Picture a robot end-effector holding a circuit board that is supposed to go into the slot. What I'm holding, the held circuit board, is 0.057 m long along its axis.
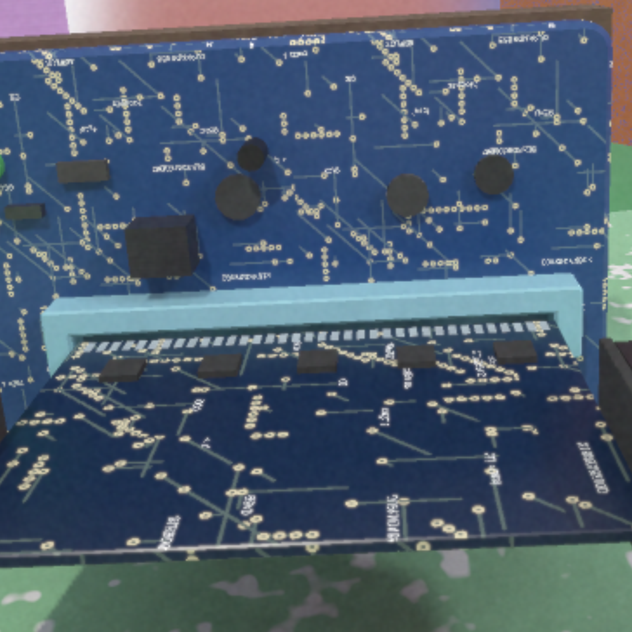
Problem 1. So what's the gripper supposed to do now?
It's lined up and straight, so guide it straight in.
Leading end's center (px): [314, 336]
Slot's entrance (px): [311, 336]
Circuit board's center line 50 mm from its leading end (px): [287, 510]
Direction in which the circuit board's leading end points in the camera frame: [0.01, -0.30, 0.95]
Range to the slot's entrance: 15.3 cm
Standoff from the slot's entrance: 1 mm
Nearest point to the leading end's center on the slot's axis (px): [311, 339]
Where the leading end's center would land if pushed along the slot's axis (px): [315, 333]
